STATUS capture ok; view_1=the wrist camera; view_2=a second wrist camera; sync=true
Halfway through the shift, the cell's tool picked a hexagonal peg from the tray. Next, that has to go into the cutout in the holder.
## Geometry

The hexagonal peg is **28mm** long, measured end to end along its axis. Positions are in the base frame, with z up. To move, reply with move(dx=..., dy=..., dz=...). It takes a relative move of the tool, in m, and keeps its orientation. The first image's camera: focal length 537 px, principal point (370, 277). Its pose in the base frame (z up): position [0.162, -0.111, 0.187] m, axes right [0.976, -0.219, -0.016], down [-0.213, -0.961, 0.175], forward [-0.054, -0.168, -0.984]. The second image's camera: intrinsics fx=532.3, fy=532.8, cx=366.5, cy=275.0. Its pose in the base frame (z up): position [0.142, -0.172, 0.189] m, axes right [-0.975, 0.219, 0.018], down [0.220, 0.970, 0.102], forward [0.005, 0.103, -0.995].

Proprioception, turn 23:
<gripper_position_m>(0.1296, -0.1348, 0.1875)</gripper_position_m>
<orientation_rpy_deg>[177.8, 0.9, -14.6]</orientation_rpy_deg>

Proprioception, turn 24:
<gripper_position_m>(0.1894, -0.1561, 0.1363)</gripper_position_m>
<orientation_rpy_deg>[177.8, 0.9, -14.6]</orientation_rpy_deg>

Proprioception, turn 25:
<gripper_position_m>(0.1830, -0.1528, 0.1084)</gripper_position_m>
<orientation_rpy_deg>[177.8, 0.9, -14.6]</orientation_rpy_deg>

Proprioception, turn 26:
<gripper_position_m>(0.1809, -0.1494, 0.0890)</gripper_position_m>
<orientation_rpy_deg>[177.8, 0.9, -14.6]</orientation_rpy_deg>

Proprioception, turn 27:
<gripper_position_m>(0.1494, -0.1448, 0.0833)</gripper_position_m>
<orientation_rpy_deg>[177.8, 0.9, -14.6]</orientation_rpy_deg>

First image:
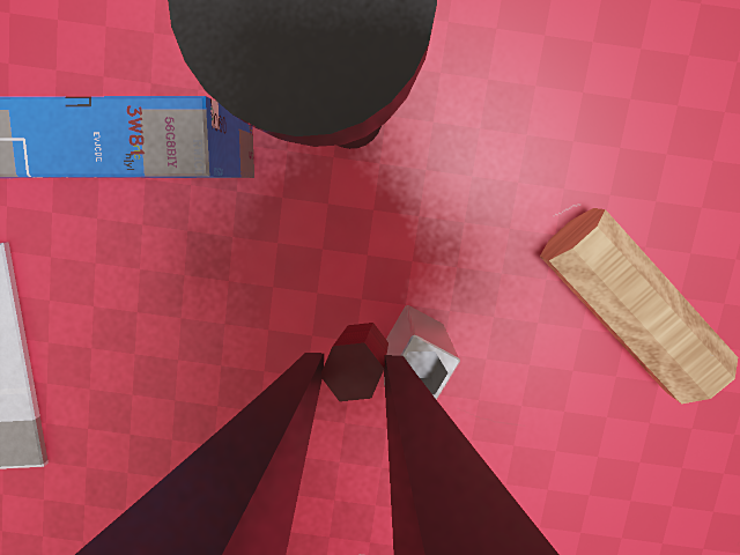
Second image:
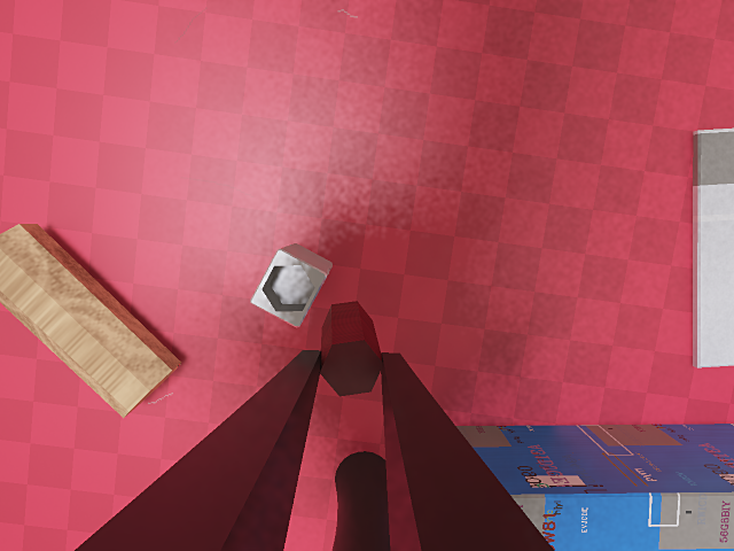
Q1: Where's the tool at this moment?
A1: (0.1494, -0.1448, 0.0833)
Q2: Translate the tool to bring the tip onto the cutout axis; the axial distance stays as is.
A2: move(dx=0.0124, dy=-0.0112, dz=0.0000)
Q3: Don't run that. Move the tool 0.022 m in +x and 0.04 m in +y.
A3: move(dx=0.0220, dy=0.0400, dz=0.0000)
